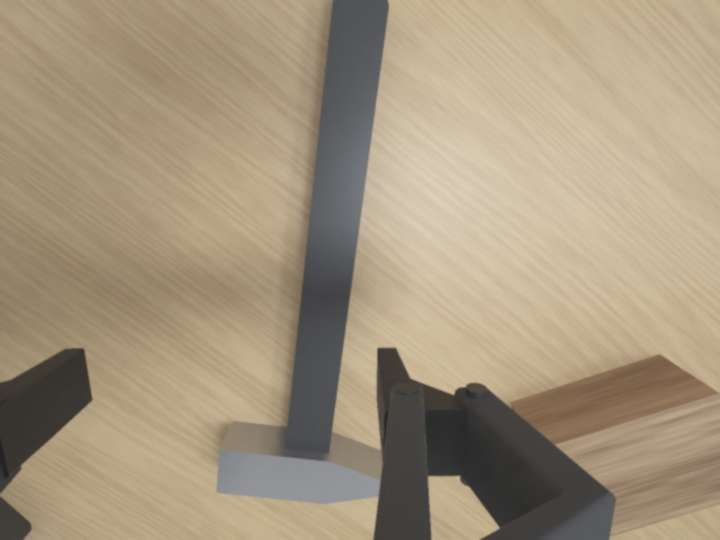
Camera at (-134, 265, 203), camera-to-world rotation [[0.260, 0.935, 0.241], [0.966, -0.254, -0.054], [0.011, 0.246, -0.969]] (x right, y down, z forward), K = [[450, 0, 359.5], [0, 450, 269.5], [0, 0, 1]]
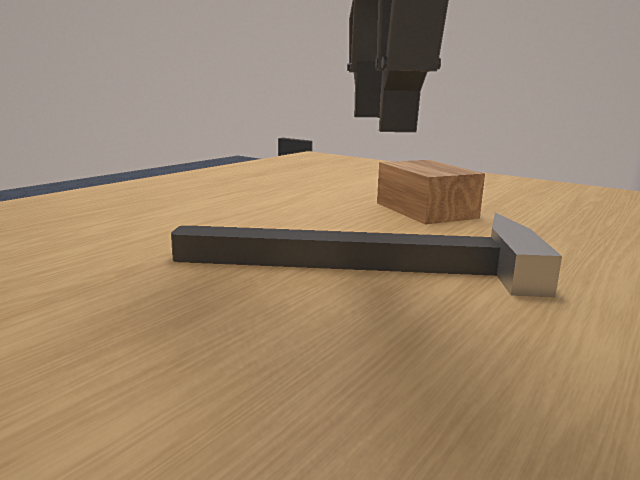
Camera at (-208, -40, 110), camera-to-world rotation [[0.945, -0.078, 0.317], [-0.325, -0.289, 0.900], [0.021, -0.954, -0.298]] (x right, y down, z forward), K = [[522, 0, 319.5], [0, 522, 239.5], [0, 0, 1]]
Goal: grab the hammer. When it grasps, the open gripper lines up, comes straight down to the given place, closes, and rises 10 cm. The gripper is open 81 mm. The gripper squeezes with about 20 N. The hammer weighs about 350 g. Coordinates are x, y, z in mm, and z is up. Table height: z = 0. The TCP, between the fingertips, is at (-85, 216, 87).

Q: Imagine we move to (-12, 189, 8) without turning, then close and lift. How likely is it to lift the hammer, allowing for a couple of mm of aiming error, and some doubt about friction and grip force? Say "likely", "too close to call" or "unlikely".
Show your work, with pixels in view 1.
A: Open fingertips: (188, 442) and (353, 441)
Their height above the table: 8 mm
Way in: a finger hits the hammer at (353, 475).
Answer: unlikely

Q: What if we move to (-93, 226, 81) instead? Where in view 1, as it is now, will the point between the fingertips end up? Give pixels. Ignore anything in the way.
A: (262, 333)

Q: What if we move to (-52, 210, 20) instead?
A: (285, 370)

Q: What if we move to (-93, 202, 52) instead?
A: (214, 316)
